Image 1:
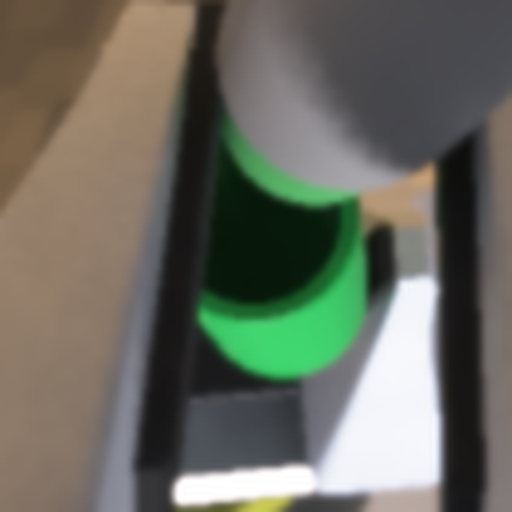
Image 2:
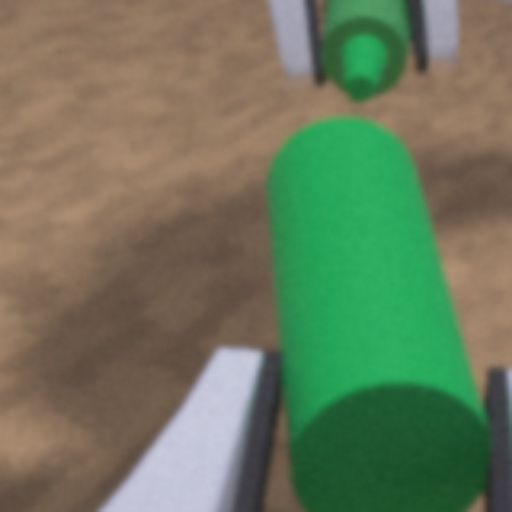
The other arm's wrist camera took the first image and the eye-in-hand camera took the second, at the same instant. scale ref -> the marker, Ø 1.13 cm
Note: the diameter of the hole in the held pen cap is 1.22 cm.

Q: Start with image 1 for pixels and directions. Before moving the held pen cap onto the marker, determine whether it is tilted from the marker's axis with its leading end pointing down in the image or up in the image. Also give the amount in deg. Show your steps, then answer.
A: Leading end at [253, 216]
30 mm back along its center line: [276, 272]
If it were straight, that would be at [221, 259]
The difference has a component of 12.2 px down in the image
At about 12.18 px/mm, that's 12.2 / 12.18 = 1.0 mm
Its rear end leans asin(1.0 / 30) = 2° that way, so its leading end points up in the image
So: up, 2°
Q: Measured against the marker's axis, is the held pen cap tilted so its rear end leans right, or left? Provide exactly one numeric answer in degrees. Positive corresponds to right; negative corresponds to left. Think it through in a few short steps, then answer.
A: Leading end at [253, 216]
30 mm back along its center line: [276, 272]
If it were straight, that would be at [221, 259]
The difference has a component of 54.4 px right
At about 12.07 px/mm, that's 54.4 / 12.07 = 4.5 mm
Its rear end leans asin(4.5 / 30) = 9° that way, so its leading end points left
So: +9
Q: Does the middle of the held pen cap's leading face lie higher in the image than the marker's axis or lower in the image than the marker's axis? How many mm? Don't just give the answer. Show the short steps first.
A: Leading end at [253, 216], marker at [298, 133]
Gap along the axis ≈ 25.2 mm
Pushed straight on, it lands at [292, 162]
Its miss has a component of 29.3 px down in the image
Scale that way ≈ 17.61 px/mm
Offset = 29.3 / 17.61 = 1.7 mm
So: lower, 1.7 mm
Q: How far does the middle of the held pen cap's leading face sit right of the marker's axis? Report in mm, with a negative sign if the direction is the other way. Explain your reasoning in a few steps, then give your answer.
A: Leading end at [253, 216], marker at [298, 133]
Gap along the axis ≈ 25.2 mm
Pushed straight on, it lands at [292, 162]
Its miss has a component of 5.8 px left
Scale that way ≈ 17.55 px/mm
Offset = 5.8 / 17.55 = 0.3 mm
So: -0.3
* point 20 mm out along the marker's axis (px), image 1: [265, 181]
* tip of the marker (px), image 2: [360, 89]
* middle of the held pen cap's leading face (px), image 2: [341, 186]
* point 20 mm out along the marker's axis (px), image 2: [348, 175]
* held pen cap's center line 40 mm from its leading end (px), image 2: [385, 429]
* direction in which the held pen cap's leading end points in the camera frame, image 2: [-0.09, -0.60, 0.79]
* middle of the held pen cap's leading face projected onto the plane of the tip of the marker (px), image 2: [356, 75]
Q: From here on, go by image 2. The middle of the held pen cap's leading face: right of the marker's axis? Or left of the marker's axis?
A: left
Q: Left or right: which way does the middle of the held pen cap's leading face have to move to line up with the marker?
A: right
